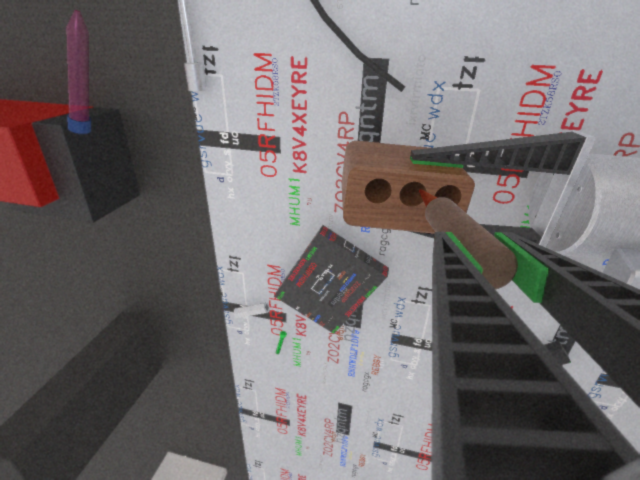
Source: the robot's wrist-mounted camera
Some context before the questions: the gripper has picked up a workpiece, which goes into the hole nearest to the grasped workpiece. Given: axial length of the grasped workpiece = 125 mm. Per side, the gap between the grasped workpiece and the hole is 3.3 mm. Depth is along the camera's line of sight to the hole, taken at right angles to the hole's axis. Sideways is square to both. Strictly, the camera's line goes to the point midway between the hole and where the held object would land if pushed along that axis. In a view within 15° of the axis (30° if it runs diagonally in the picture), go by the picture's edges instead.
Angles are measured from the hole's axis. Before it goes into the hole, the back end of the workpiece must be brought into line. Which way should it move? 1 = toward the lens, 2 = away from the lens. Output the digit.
2

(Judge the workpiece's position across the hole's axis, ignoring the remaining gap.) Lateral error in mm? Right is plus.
5 mm

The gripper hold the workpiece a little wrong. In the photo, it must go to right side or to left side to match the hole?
Left side
